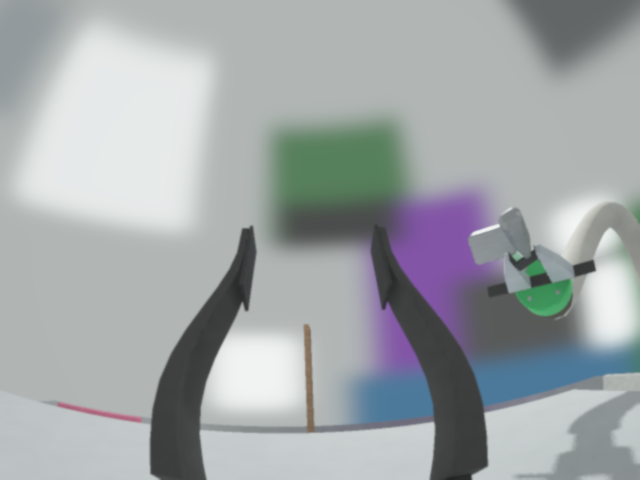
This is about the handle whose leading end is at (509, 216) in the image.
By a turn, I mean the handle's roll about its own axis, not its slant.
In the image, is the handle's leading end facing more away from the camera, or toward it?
toward
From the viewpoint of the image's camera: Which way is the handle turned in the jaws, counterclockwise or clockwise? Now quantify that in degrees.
counterclockwise, 20.1°
